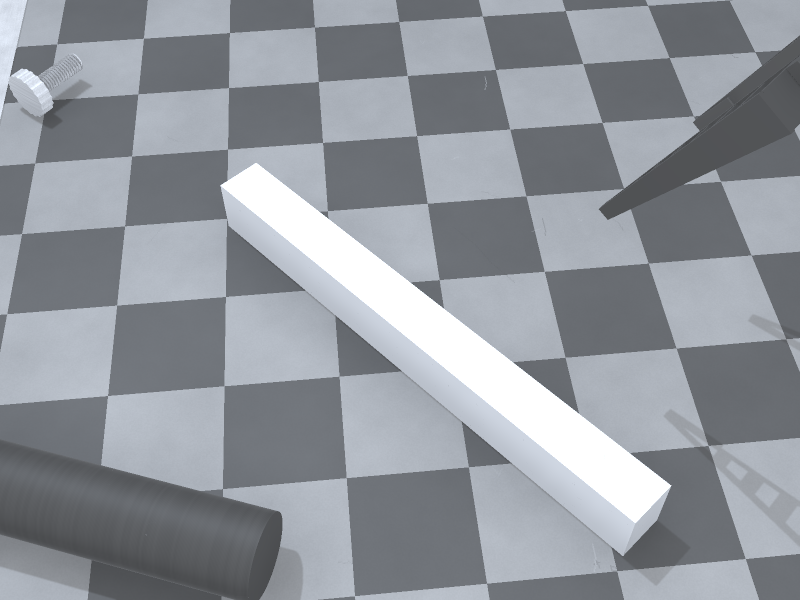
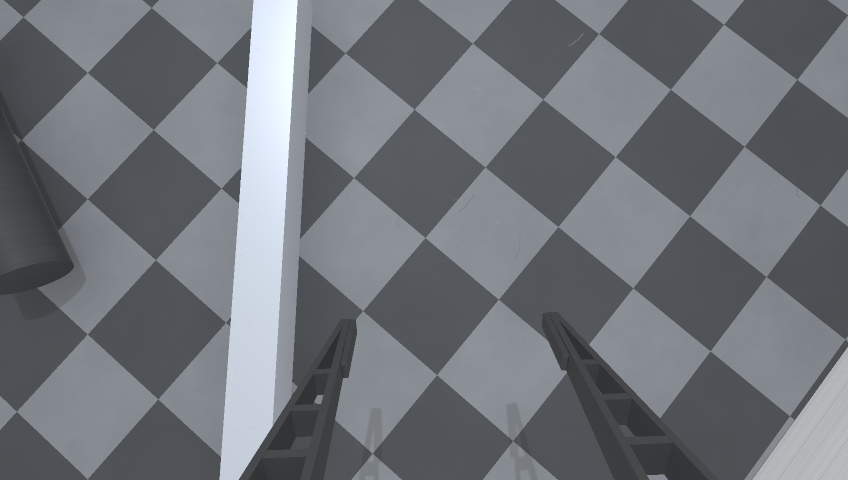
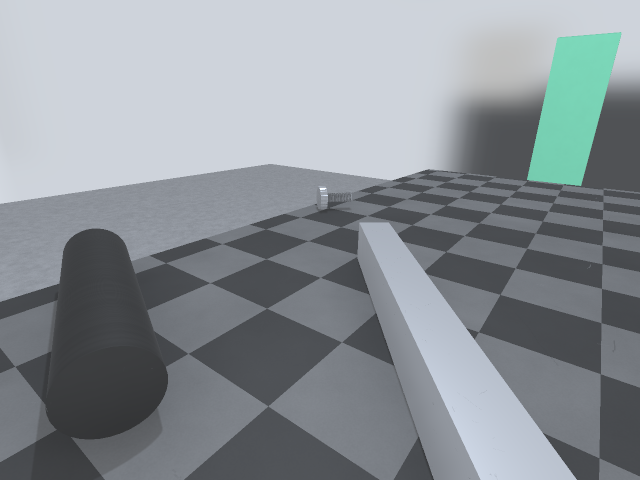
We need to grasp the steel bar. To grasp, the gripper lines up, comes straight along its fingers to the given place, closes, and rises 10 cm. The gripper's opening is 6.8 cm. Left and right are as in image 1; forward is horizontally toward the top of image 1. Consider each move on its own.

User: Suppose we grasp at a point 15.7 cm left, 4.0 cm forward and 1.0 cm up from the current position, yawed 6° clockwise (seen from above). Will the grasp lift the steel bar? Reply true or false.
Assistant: false

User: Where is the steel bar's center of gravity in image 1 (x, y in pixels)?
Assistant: (419, 337)

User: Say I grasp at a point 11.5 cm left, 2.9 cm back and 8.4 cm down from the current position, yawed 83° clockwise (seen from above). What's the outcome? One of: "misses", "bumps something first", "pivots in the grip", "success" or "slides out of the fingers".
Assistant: bumps something first
